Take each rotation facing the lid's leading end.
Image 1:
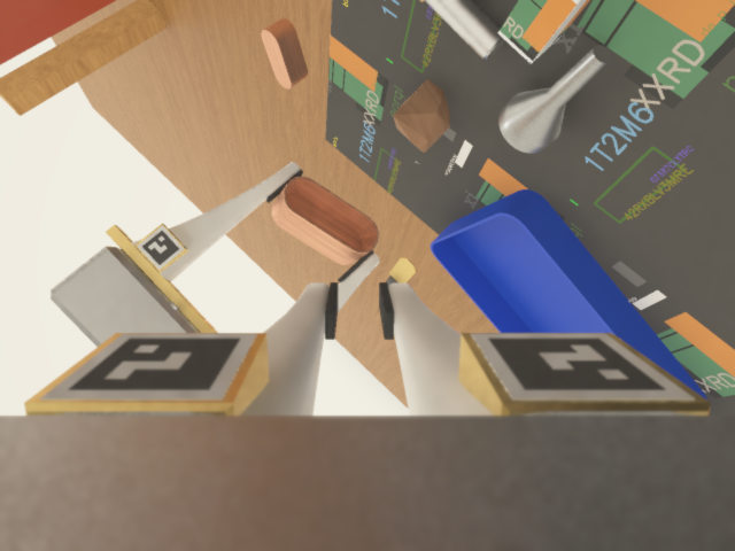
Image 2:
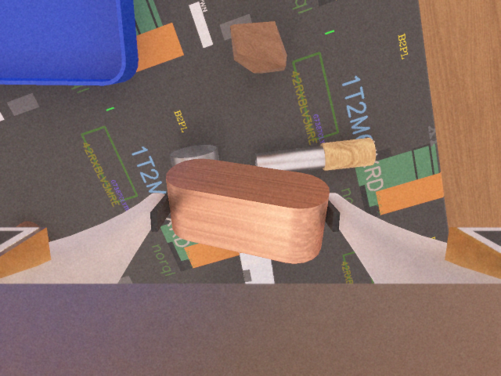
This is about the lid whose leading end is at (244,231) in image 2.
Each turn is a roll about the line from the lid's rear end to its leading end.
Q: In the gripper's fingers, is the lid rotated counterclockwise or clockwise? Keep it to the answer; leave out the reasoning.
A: counterclockwise
